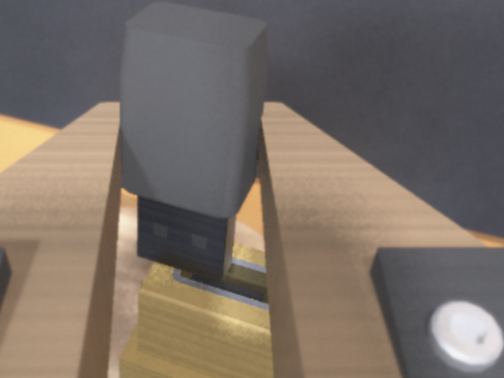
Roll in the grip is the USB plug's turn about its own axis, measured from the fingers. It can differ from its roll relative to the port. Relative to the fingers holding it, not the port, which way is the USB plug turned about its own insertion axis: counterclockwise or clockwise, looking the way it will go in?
Clockwise

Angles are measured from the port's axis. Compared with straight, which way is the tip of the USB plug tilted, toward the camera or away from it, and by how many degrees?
Toward the camera, 6.2°

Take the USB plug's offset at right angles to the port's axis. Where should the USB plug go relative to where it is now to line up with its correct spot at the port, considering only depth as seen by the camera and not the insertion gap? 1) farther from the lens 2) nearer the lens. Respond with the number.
2

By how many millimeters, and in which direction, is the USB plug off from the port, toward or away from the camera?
1.4 mm away from the camera

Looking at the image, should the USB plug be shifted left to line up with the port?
No

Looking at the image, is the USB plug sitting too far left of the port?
Yes
